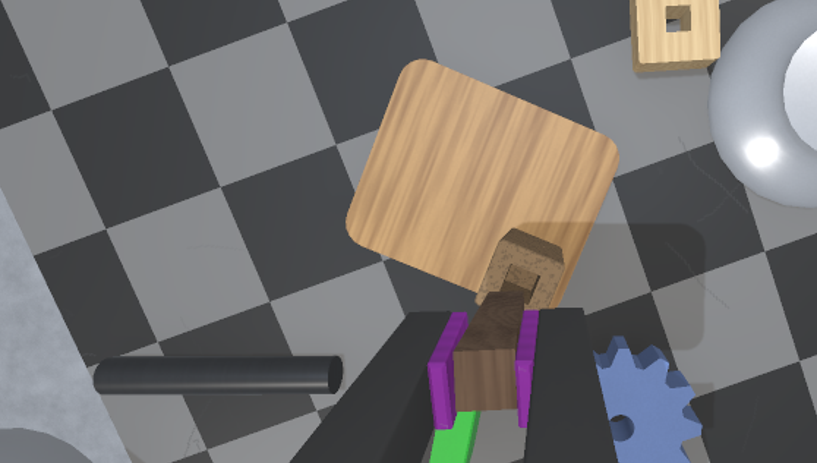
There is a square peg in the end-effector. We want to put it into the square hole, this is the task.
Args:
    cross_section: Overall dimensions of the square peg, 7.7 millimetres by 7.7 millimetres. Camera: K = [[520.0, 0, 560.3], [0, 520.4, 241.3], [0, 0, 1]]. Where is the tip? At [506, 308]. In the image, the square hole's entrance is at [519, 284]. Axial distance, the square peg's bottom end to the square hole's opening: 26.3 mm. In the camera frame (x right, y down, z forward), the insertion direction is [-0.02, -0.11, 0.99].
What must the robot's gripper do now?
Swing the square peg's tail end 3 degrees toward the bottom of the picture, pivoting on its tip. Turn it 24 degrees clockwise, as seen from its tail end. Shift the square peg 1.3 mm right. Then slide it straight in.
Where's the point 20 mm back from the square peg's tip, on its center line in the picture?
[500, 328]
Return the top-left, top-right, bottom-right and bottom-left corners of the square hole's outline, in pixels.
[510, 263], [540, 275], [528, 305], [498, 293]
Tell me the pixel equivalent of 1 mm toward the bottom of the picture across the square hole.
3.6
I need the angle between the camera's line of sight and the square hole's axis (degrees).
11
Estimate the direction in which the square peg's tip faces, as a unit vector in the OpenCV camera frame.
[-0.05, -0.05, 1.00]
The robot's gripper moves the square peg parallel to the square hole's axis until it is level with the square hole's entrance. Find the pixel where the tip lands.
[515, 285]
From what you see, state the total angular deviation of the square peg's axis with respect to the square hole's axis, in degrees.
4
